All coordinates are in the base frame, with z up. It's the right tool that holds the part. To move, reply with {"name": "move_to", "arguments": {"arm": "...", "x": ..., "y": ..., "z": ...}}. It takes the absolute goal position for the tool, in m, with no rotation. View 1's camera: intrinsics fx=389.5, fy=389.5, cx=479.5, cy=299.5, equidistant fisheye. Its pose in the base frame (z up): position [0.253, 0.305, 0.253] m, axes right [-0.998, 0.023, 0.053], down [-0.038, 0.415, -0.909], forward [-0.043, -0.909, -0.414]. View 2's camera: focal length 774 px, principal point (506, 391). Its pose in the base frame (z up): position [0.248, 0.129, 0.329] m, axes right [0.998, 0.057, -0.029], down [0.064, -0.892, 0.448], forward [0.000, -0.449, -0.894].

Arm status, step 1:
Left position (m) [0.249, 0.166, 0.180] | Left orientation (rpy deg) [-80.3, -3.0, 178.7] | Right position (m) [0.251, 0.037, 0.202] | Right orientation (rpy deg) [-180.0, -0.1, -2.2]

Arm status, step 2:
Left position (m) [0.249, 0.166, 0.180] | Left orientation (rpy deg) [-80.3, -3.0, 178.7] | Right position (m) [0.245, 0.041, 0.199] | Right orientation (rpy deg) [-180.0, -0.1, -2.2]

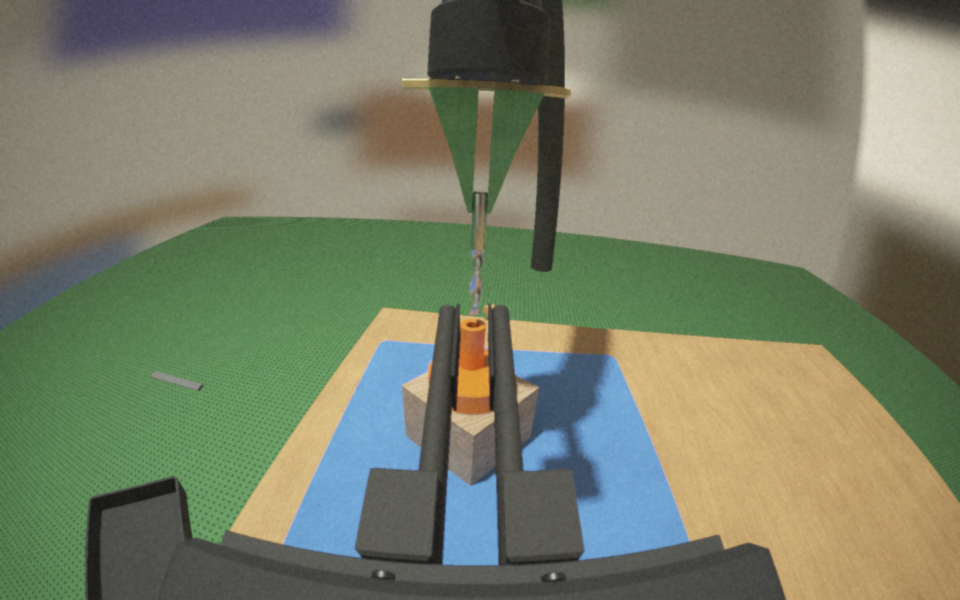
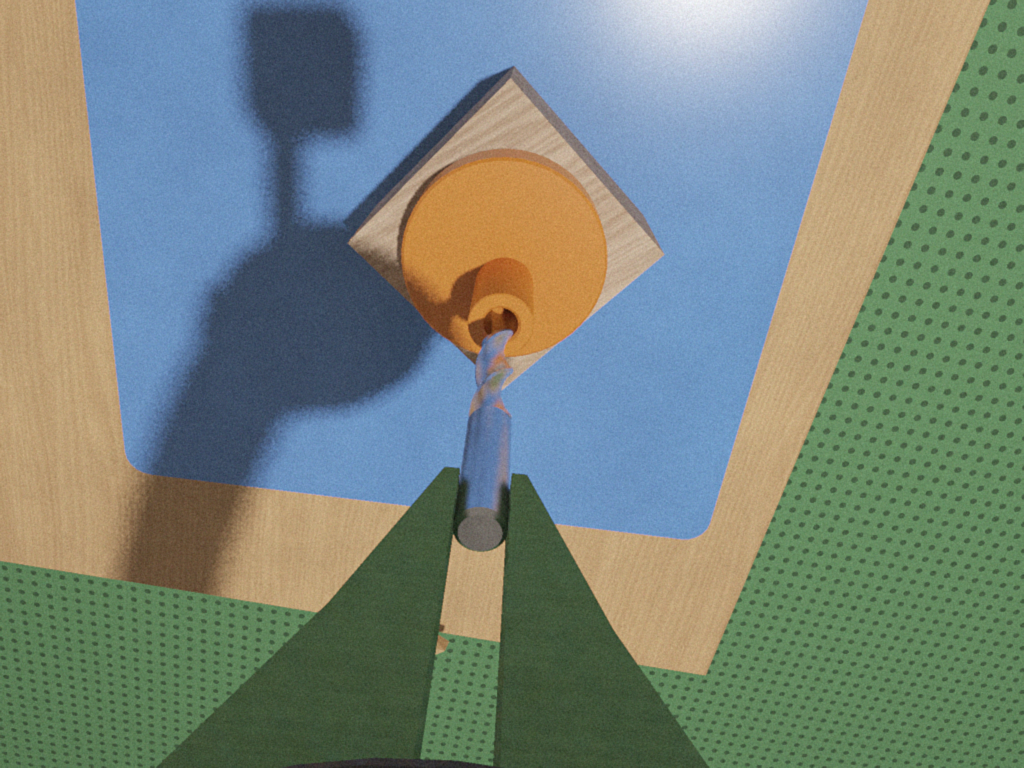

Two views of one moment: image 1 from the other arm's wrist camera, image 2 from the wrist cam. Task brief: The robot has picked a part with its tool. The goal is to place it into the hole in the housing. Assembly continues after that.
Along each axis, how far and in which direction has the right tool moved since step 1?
[-0.006, 0.004, -0.003]
